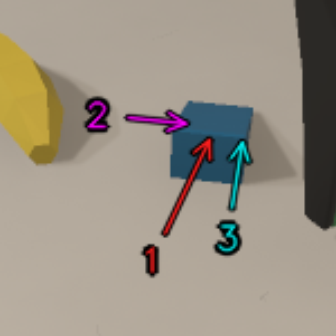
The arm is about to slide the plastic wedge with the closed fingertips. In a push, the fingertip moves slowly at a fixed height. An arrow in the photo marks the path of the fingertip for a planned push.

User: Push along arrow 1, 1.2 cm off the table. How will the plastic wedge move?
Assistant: It slides along with almost no turn.

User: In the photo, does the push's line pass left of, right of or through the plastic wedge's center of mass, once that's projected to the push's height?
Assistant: Through it

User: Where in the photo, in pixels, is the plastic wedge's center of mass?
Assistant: [212, 137]

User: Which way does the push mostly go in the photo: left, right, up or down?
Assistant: up

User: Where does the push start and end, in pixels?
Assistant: From [165, 233] to [209, 140]
